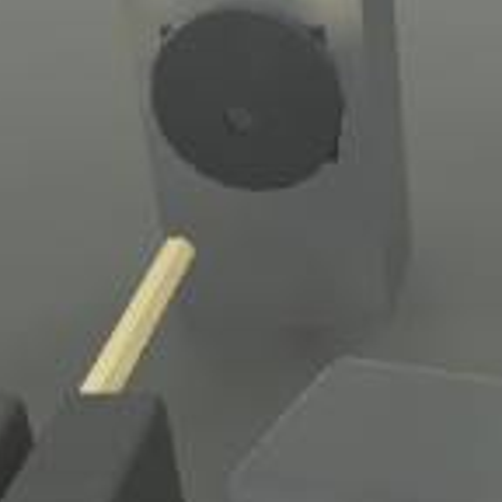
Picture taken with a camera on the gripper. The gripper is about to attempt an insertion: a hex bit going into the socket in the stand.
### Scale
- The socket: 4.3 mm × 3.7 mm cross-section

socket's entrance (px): [238, 121]
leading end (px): [179, 250]
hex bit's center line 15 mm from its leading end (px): [141, 317]
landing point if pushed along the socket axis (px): [257, 121]

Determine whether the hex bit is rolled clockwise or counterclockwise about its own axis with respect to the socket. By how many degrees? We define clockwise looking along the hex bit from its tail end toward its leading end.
Unclear from this view: probably between 15.0° clockwise and 18.0° counterclockwise. I'd look again from closer, or from another side.
